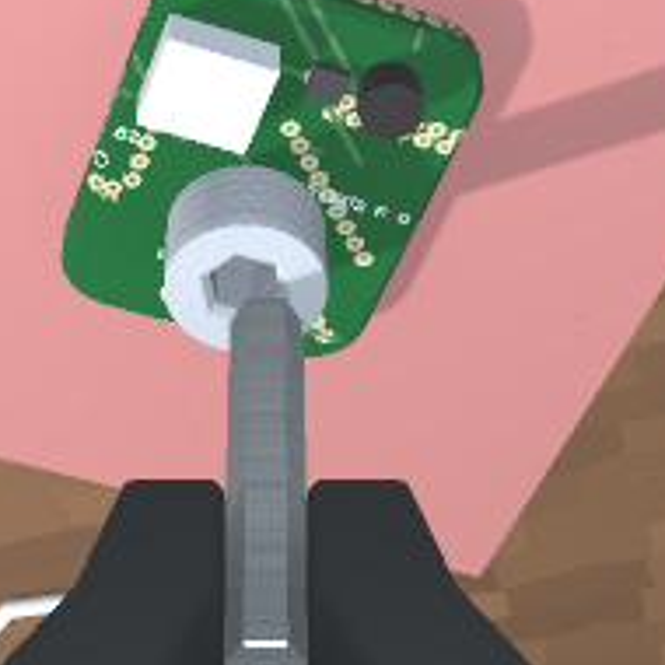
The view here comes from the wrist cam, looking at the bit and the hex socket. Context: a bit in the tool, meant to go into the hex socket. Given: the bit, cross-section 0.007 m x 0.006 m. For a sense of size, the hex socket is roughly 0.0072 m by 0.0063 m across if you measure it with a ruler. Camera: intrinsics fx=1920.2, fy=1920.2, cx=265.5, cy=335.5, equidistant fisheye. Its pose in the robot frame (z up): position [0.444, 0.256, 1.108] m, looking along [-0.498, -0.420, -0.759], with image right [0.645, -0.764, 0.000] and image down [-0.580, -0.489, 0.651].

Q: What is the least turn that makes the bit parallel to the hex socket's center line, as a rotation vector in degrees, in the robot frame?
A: [0, 0, 0]

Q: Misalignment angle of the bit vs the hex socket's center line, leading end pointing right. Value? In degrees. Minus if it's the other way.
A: 0

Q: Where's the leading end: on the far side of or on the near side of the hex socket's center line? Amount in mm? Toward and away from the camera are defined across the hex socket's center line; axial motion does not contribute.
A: 3.5 mm to the far side

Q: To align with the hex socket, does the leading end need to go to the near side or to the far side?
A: near side

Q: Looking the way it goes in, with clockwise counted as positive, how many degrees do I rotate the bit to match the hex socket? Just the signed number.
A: +20

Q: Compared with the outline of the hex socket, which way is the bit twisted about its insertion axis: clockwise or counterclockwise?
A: It's twisted counterclockwise.

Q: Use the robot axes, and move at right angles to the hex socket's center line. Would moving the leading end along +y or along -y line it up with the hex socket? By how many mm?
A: 3.8 mm +y

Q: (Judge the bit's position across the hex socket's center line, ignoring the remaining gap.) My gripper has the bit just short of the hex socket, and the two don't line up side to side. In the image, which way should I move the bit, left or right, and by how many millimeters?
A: Left, 2.0 mm

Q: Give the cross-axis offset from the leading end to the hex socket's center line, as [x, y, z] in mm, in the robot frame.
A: [1.4, 3.8, 0.0]

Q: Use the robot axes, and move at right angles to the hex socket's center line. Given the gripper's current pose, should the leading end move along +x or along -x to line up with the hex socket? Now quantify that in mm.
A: 1.4 mm +x

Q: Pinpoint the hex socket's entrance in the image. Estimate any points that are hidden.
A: (245, 290)

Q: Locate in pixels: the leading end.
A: (266, 319)

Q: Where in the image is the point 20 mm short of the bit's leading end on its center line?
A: (266, 467)

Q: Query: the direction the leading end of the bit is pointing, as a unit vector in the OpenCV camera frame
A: [0.00, -0.65, 0.76]

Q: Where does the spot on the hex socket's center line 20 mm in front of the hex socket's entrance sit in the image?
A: (243, 437)

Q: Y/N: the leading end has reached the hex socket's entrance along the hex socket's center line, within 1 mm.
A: yes

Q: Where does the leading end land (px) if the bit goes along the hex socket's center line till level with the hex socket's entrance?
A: (266, 318)
